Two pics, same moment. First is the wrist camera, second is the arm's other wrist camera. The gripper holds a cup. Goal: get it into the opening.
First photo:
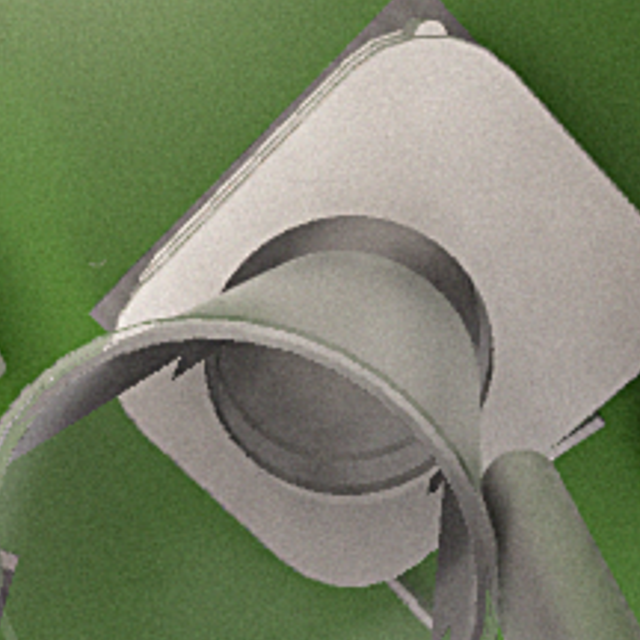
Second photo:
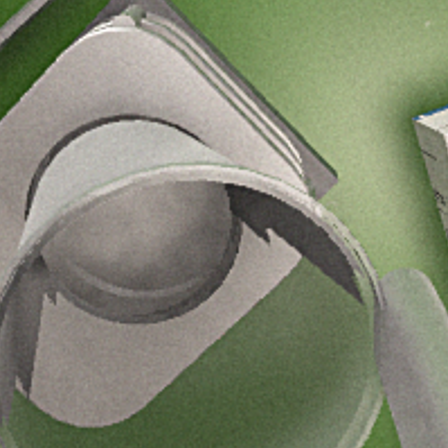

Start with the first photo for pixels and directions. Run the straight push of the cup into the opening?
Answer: Not yet. Swing the cup's rear end 12 deg right, pivoting on its leading end. Shift the cup 2 mm towards the camera. Then push it straight in.
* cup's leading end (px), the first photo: (343, 384)
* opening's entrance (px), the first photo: (348, 361)
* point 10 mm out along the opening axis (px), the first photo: (350, 377)
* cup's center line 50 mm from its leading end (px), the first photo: (277, 494)
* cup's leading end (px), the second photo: (134, 222)
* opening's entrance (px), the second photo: (133, 223)
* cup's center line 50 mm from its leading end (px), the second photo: (165, 303)
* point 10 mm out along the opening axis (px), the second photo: (128, 237)
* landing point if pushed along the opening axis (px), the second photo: (137, 214)
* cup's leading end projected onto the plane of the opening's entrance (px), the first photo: (342, 373)
